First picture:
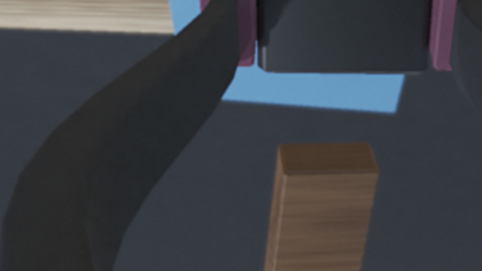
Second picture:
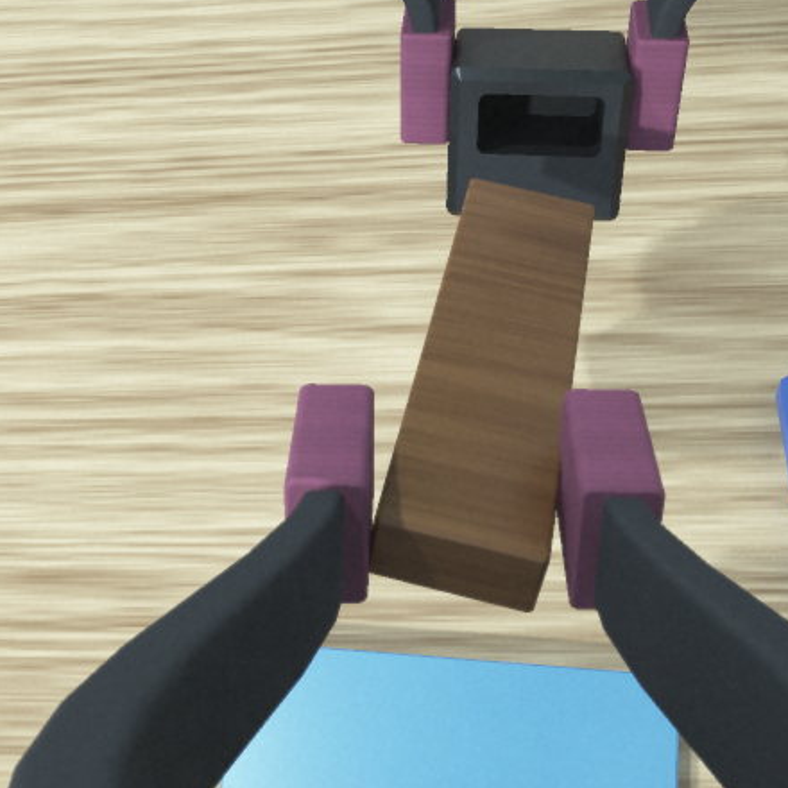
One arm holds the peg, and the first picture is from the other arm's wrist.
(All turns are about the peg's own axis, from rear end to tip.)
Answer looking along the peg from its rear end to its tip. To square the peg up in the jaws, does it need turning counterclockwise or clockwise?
counterclockwise

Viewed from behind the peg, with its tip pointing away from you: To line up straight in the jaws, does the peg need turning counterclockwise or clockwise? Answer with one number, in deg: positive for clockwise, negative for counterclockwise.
-9.0

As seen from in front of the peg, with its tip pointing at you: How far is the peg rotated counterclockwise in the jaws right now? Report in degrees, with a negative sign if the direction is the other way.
9.0
